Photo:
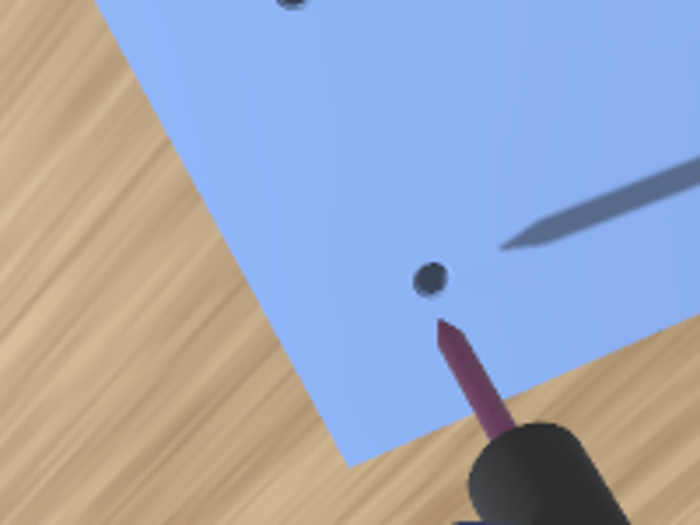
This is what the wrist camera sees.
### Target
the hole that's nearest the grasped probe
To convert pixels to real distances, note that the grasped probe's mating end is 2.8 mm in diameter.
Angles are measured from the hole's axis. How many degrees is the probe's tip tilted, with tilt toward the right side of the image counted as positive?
-9°

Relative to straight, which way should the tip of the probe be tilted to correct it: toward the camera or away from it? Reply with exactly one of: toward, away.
away
